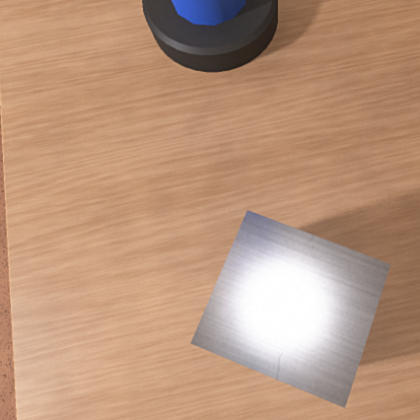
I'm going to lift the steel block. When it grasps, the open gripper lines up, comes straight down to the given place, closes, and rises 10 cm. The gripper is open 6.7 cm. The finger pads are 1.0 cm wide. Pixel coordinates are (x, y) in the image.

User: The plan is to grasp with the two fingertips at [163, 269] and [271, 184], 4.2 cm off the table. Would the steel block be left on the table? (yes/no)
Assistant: yes
